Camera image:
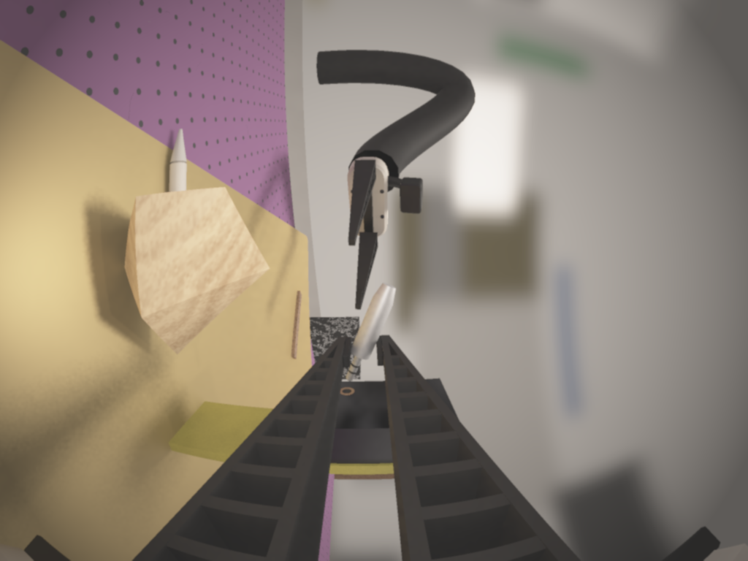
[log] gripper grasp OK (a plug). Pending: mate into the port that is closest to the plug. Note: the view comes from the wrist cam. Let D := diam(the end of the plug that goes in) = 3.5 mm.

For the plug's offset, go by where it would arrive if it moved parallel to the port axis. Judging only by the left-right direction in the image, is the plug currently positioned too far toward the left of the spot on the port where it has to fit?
No

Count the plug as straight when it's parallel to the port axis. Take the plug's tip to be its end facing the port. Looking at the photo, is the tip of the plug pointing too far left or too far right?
It's pointing too far left.

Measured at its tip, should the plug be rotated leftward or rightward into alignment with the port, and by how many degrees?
Rightward, 22.9°

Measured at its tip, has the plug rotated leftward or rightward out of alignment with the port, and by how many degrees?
Leftward, 22.9°

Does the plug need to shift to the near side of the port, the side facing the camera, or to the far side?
near

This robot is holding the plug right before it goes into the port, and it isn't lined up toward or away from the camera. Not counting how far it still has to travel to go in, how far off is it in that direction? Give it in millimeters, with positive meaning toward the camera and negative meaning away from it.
-4.1 mm

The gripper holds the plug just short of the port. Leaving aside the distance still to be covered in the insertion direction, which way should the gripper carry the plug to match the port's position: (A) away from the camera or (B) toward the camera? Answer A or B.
B
